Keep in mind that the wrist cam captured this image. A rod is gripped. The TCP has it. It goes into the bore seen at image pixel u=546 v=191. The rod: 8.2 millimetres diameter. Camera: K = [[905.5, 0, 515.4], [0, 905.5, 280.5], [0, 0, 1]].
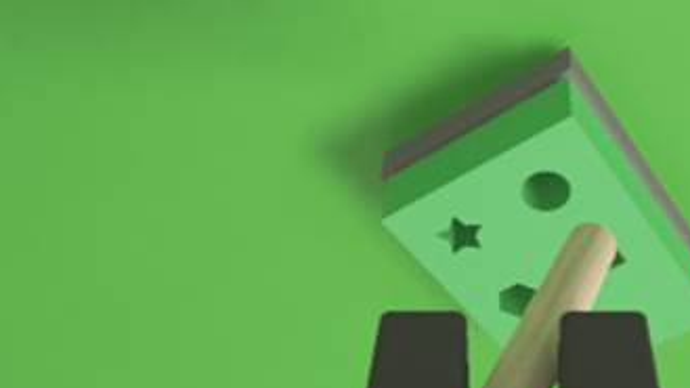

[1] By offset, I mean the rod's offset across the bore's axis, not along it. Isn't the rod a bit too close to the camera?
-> Yes
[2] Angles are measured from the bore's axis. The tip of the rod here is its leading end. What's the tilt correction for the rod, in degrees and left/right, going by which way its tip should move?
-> 16° left
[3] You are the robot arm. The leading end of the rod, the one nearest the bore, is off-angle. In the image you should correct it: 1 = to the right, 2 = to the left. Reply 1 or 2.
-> 2
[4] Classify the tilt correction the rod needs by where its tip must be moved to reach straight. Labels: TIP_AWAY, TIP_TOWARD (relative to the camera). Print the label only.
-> TIP_TOWARD
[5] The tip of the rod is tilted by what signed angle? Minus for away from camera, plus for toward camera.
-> -14°
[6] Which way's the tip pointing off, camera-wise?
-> Away from the camera.
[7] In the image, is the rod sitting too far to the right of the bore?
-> Yes
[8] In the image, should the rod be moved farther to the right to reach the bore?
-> No
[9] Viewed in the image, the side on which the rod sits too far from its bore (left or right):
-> Right
